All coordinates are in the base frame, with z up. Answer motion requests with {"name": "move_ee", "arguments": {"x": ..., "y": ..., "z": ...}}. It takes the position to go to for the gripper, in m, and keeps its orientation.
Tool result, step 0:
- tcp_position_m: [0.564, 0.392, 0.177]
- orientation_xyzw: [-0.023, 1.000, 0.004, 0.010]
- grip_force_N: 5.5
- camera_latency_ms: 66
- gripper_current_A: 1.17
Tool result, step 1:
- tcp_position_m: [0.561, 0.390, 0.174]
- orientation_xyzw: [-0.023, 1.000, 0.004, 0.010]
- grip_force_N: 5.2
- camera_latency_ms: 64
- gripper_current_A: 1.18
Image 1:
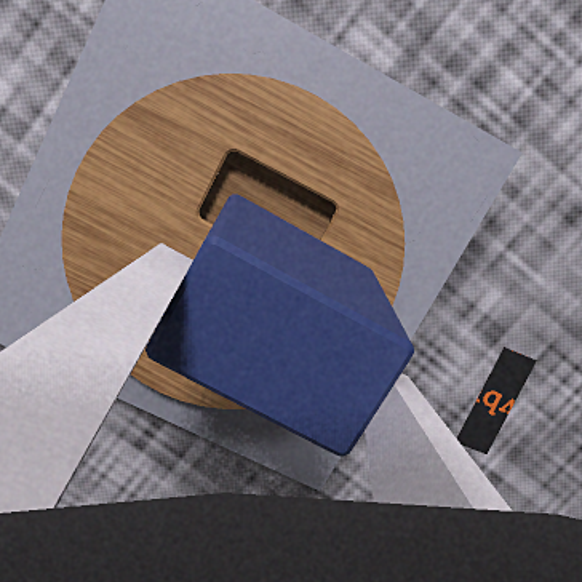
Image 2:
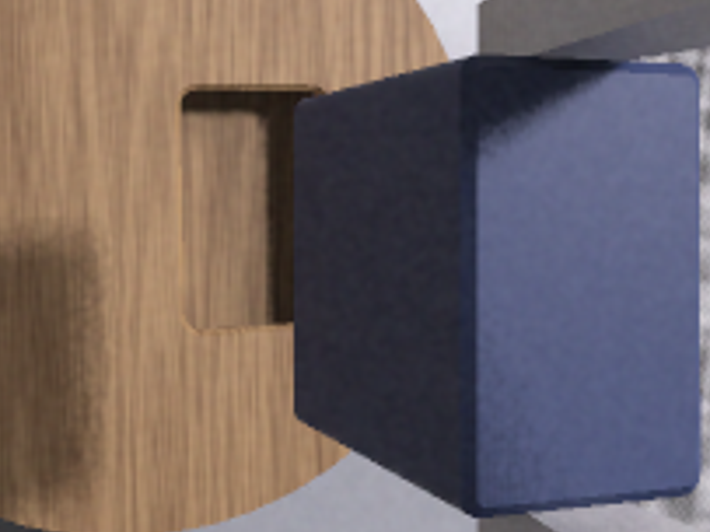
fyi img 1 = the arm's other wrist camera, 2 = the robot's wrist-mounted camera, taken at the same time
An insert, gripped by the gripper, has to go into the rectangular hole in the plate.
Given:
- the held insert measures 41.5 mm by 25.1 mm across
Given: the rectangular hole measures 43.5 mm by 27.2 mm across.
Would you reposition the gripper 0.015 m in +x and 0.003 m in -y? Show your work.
Now at [0.561, 0.390, 0.174]
Move by [0.015, -0.003, 0.000]
x: 0.561 + 0.015 = 0.576
y: 0.390 - 0.003 = 0.387
z: 0.174 + 0.000 = 0.174
Answer: {"name": "move_ee", "arguments": {"x": 0.576, "y": 0.387, "z": 0.174}}
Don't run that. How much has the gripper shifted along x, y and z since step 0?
[-0.003, -0.002, -0.003]
